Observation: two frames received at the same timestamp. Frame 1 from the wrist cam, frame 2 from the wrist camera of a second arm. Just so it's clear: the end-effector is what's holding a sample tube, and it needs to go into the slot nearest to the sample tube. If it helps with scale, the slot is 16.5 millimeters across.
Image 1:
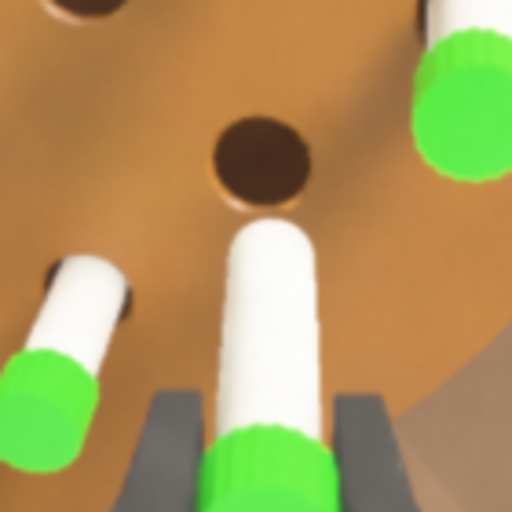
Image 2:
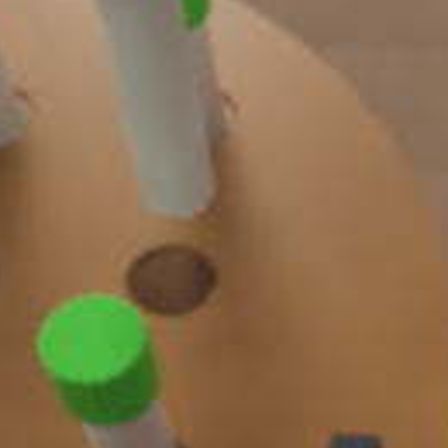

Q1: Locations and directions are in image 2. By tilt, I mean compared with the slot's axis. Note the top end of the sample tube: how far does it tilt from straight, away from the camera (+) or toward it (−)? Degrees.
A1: 7°

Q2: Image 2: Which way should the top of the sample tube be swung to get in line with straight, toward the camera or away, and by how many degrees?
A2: Toward the camera, 7°

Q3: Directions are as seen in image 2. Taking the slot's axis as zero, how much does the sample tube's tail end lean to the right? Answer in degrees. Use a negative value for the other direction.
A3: 2

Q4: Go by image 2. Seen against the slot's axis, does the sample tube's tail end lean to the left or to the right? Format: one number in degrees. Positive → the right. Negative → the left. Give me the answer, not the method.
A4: 2

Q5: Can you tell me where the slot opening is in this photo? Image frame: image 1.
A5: (260, 166)

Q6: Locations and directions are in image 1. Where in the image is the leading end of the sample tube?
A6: (270, 256)

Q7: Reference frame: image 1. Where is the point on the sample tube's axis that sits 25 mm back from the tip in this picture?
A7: (269, 334)

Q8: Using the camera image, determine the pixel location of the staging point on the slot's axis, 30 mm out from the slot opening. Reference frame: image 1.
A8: (238, 259)

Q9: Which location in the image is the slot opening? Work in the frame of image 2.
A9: (171, 279)

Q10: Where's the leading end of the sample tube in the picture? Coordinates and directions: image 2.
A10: (179, 195)

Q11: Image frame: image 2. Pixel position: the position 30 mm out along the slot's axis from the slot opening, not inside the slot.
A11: (140, 169)

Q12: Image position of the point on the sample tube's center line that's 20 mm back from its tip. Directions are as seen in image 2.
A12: (159, 100)

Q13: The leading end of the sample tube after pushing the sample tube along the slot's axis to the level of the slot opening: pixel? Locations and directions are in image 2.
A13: (200, 276)

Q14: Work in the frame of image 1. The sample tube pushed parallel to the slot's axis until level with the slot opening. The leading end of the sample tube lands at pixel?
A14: (285, 186)

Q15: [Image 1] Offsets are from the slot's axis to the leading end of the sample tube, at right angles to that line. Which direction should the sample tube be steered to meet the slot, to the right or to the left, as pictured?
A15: It should be steered to the left.

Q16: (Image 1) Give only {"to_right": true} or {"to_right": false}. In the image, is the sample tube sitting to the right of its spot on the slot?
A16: {"to_right": true}
